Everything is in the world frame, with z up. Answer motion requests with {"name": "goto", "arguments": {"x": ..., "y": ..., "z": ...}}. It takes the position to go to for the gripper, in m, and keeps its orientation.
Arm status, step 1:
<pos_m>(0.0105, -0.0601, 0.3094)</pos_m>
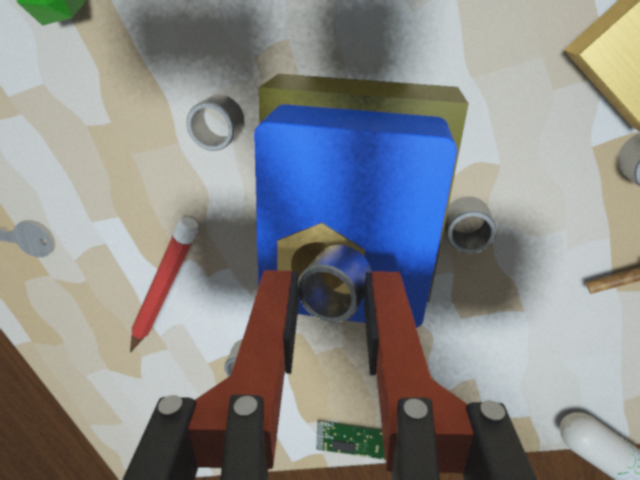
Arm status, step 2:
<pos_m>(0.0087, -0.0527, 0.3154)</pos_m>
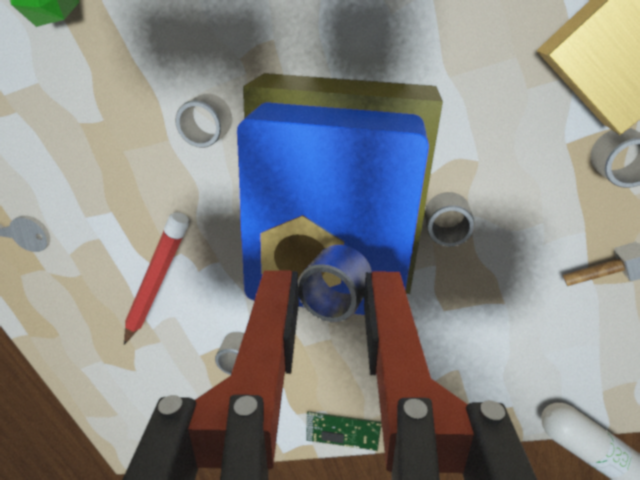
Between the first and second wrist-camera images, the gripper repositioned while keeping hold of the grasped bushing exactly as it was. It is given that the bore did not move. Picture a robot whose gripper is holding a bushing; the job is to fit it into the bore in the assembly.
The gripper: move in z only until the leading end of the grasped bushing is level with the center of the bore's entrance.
{"name": "goto", "arguments": {"x": 0.0087, "y": -0.0527, "z": 0.3040}}
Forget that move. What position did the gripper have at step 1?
(0.0105, -0.0601, 0.3094)
